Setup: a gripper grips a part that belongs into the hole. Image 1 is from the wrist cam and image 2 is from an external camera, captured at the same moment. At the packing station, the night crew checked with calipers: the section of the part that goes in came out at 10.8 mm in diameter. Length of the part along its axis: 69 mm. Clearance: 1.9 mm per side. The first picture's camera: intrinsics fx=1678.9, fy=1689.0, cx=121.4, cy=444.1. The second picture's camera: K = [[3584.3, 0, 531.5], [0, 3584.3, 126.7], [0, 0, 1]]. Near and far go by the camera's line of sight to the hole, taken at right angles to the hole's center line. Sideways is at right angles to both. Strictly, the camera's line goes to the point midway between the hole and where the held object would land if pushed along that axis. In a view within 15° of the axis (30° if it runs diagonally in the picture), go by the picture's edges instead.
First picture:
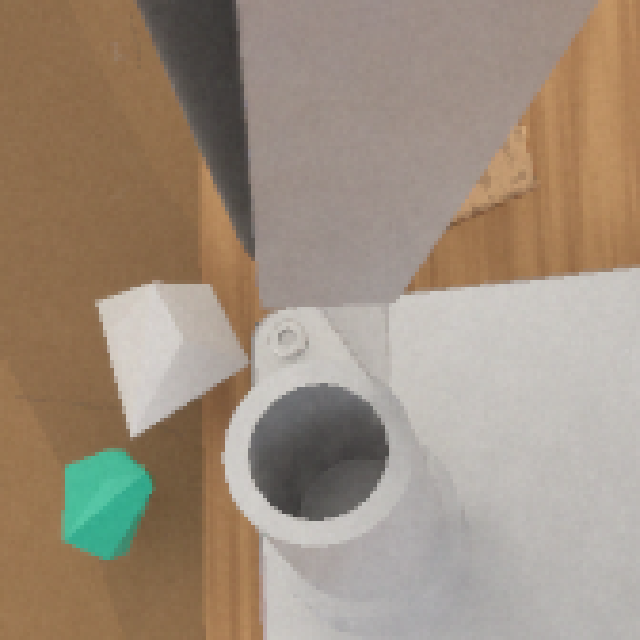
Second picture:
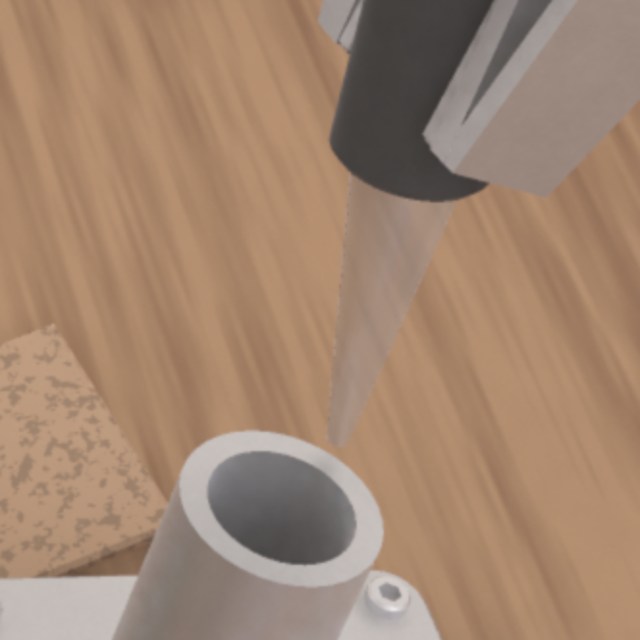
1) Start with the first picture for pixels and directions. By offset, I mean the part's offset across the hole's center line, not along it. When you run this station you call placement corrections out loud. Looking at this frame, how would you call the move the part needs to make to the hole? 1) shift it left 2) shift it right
1
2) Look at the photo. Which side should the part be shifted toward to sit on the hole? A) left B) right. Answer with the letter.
A
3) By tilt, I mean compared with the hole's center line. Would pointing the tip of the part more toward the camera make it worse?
Yes
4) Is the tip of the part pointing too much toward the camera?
Yes
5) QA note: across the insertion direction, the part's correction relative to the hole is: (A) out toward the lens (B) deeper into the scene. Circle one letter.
A
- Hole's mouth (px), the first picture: x=317, y=451
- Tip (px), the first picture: x=380, y=377
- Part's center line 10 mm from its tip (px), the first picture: x=363, y=327
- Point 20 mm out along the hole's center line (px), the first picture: x=281, y=395
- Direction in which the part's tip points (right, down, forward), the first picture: [0.30, 0.45, 0.84]
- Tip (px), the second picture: x=337, y=440
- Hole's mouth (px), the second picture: x=282, y=507
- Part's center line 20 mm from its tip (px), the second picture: x=383, y=260
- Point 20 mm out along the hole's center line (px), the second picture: x=349, y=354
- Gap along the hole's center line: 2 mm
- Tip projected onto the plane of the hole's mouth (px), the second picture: x=330, y=455
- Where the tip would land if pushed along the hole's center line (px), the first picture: x=383, y=383
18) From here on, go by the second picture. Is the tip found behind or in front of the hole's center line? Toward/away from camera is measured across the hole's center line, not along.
Behind
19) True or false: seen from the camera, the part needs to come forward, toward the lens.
True
